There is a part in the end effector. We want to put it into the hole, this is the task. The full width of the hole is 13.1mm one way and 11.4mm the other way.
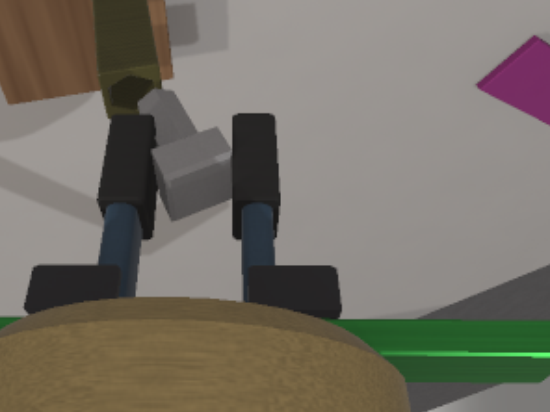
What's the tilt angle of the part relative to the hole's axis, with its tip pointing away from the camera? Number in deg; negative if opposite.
+5
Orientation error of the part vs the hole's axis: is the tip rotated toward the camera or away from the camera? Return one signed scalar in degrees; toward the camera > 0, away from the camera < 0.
-5
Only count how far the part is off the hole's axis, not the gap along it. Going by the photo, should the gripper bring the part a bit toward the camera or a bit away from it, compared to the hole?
A bit toward the camera, 2.5 mm.
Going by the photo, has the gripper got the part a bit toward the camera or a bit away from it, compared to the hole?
A bit away from the camera, 2.5 mm.
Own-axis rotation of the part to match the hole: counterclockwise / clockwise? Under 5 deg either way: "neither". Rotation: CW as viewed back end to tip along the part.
neither
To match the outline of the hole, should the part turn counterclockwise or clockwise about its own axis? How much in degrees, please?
0 deg
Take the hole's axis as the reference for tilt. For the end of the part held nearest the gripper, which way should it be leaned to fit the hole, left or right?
left
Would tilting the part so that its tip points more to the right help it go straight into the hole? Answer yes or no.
yes
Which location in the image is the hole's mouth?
(132, 93)
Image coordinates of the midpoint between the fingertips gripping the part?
(194, 136)
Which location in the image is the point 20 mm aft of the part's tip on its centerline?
(184, 155)
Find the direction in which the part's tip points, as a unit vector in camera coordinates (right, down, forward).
[-0.40, -0.56, 0.73]
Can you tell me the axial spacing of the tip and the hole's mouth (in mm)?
2.2
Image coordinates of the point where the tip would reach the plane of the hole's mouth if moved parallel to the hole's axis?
(155, 97)
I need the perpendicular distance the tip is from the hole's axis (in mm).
6.1
